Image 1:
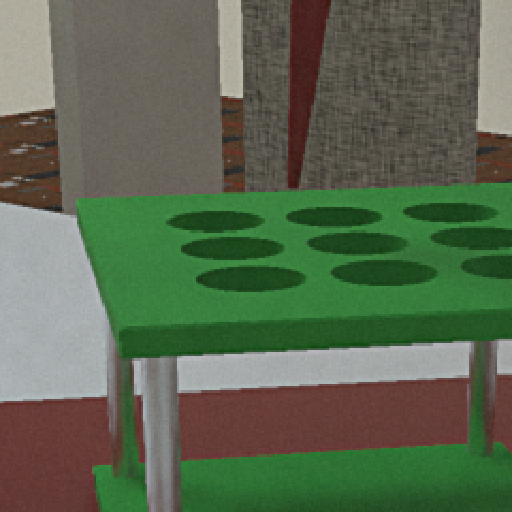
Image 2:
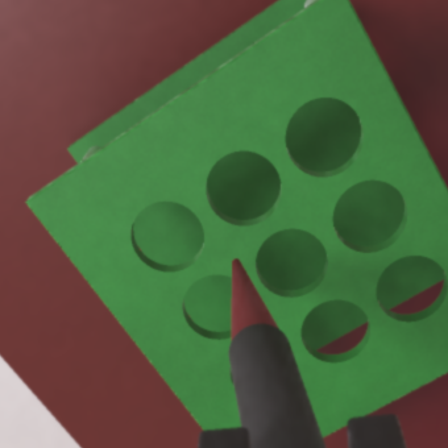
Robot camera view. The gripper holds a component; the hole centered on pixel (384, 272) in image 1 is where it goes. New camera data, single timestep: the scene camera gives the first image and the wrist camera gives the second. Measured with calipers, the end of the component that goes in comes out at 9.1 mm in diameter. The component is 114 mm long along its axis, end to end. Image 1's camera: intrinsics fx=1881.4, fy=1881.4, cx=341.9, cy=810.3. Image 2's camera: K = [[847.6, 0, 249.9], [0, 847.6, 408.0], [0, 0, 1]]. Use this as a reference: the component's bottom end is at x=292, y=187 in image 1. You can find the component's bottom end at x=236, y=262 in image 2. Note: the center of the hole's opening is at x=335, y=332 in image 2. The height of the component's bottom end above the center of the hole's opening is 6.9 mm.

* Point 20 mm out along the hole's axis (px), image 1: x=386, y=128
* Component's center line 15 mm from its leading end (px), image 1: x=302, y=85
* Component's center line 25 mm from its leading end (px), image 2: x=246, y=303
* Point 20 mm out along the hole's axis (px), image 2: x=343, y=372
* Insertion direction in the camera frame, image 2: [0.00, -0.50, 0.86]
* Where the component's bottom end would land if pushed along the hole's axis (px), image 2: x=236, y=251
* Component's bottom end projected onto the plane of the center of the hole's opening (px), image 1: x=293, y=232

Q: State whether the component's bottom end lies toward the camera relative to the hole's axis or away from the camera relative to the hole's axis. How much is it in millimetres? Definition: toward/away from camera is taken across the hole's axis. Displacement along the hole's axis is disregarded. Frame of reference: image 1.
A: Away, 26 mm

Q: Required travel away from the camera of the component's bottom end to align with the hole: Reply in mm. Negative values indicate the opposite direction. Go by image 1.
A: -26

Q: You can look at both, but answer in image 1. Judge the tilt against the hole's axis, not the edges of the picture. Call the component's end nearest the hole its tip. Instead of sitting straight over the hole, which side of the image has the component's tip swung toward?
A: Left

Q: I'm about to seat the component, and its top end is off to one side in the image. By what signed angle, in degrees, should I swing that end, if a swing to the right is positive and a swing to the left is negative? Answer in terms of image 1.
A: -6.3°

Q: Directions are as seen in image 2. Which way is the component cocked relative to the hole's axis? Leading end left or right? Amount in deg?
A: Left, 5.8 degrees

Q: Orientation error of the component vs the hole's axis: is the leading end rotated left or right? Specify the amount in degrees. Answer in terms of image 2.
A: Left, 5.8 degrees
